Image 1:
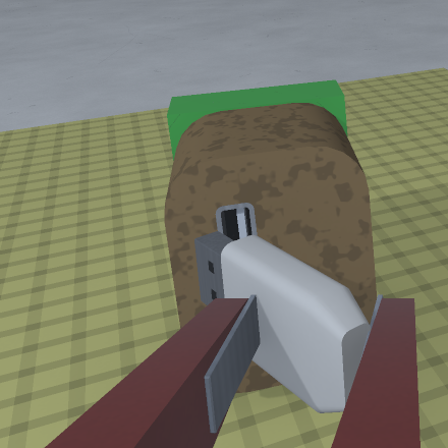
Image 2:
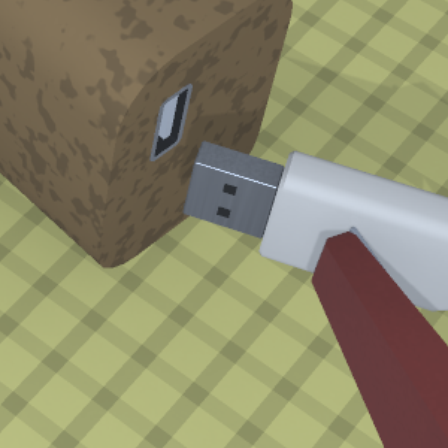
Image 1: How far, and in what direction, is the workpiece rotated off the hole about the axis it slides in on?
2 degrees clockwise
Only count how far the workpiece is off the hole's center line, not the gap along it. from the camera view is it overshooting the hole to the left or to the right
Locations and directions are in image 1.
to the left
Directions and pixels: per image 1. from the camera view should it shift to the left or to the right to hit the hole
to the right
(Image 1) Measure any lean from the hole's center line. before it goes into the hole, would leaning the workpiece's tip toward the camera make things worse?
no
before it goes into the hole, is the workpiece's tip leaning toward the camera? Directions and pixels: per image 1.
no
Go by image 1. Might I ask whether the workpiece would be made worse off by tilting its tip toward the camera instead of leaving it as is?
No
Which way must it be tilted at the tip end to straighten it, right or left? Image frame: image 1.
right
